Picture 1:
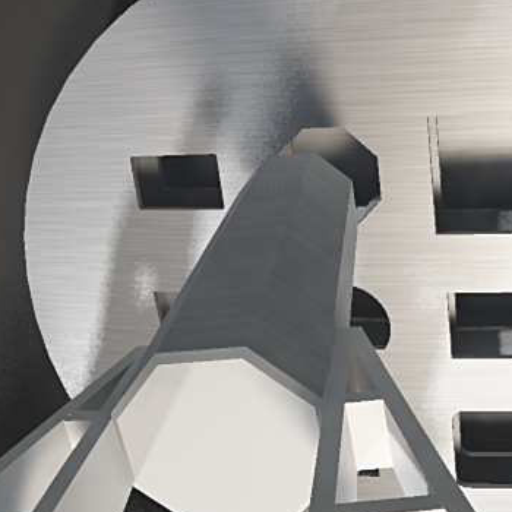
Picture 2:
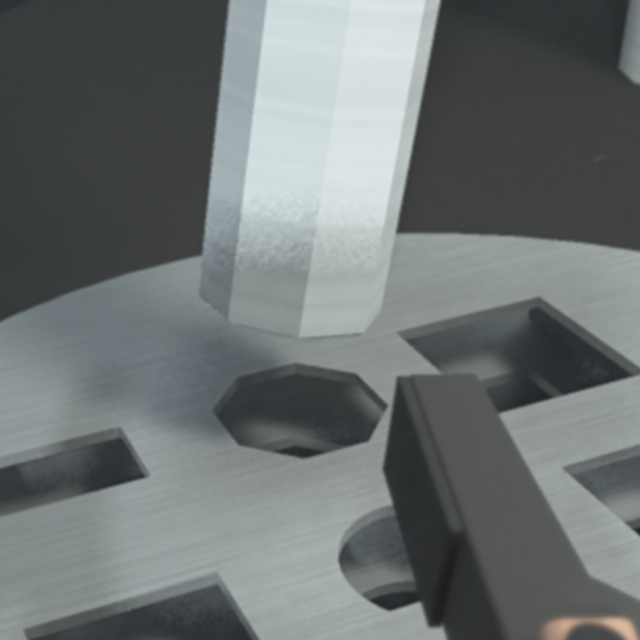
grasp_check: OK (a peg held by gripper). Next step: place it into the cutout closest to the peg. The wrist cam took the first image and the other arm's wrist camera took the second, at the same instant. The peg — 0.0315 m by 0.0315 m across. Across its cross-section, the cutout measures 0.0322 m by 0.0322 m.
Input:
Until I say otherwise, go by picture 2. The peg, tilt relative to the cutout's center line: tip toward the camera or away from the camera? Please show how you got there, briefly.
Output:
If it were straight, the peg would be seen about 62° from end-on
It's seen about 70° from end-on
Its back end leans 70 - 62 = 8° away from the camera, so its tip points toward the camera
=> toward
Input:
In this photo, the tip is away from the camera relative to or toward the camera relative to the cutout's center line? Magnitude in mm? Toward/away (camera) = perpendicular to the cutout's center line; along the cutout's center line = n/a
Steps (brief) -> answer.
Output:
Picture 2: tip at (288, 308), cutout at (299, 407)
Picture 1: tip at (298, 208), cutout at (327, 179)
Let g be the gap along the axis, d the offset away from picture 2's camera, and s the offset to the right in picture 2
s ≈ -2.2 mm
In picture 2 it looks 18.4 mm out along the axis: 0.84 g + 0.55 d = 18.4
In picture 1 it looks 11.0 mm out along the axis: 0.41 g - 0.88 d - 0.23 s = 11.0
Solving: g = 22.8 mm, d = -1.3 mm
=> toward, 1.3 mm
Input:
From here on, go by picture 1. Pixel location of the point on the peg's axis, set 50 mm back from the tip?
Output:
(276, 275)
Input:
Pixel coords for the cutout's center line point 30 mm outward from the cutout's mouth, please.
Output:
(300, 217)
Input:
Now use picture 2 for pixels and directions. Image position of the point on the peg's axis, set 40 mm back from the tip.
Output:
(322, 84)
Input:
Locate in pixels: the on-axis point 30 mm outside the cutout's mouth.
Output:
(300, 269)
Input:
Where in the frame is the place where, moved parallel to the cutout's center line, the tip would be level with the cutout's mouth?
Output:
(288, 411)
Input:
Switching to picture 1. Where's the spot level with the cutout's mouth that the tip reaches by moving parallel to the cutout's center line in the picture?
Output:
(319, 180)
